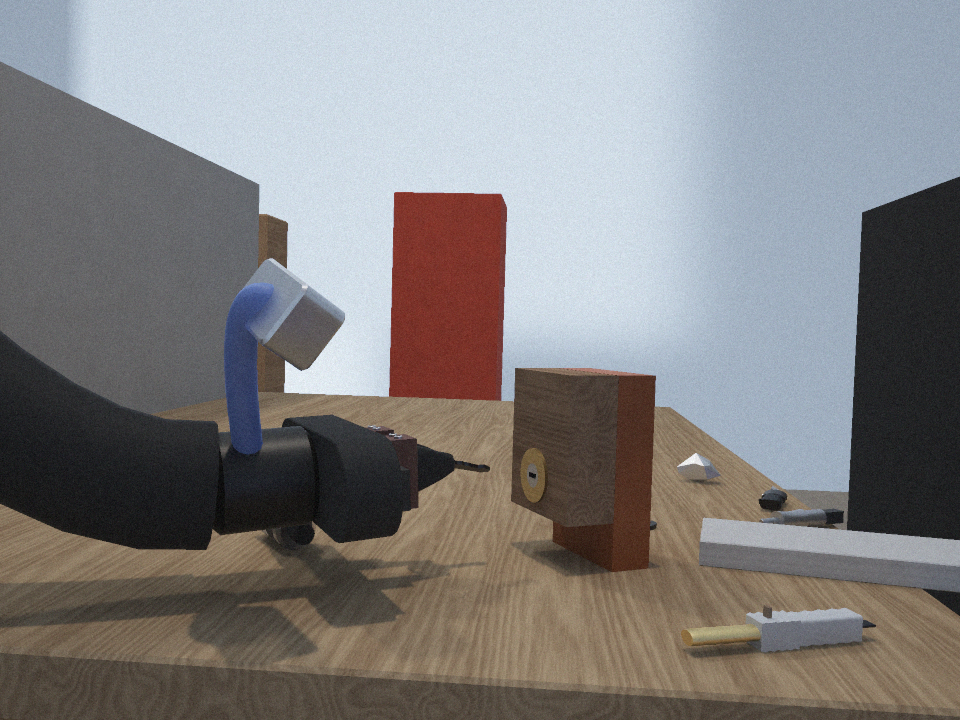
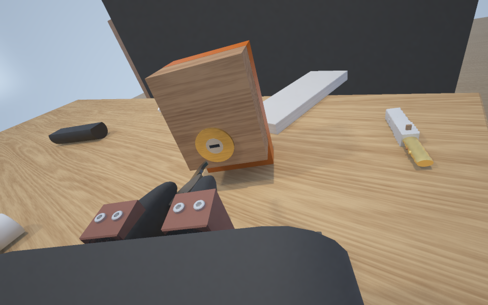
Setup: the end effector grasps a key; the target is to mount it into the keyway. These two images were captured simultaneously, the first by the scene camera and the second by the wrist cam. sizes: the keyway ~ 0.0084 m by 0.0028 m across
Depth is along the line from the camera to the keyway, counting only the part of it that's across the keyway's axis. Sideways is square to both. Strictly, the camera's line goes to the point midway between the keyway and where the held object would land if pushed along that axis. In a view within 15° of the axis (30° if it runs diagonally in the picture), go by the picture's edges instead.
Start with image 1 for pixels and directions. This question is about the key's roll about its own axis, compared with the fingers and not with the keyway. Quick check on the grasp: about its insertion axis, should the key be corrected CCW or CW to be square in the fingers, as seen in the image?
CW
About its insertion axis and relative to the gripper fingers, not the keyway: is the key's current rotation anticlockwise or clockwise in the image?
anticlockwise
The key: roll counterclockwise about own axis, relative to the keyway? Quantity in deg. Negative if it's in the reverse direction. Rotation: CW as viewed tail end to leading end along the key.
27
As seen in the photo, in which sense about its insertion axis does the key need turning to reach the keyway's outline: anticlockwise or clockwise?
clockwise
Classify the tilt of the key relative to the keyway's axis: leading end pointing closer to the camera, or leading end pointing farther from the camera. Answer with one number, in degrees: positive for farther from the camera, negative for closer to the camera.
4
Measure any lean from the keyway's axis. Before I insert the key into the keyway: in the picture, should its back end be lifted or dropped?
Dropped
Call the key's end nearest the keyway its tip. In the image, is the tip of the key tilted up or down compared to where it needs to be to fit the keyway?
down
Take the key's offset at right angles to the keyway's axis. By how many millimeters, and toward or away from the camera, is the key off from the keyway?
2.9 mm toward the camera.
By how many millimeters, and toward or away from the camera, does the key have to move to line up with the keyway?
2.9 mm away from the camera.
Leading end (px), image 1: (488, 469)
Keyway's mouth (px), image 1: (532, 475)
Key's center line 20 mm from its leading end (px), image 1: (456, 464)
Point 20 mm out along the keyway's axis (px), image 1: (500, 476)
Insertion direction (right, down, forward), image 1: [0.92, 0.01, 0.40]
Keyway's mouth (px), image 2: (214, 146)
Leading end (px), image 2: (205, 162)
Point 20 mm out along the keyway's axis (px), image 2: (208, 161)
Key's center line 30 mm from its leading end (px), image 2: (189, 187)
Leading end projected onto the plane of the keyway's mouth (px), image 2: (214, 140)
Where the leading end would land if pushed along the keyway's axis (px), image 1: (534, 467)
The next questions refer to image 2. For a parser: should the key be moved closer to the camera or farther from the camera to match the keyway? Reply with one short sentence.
It should be moved farther from the camera.
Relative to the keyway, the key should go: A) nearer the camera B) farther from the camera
B
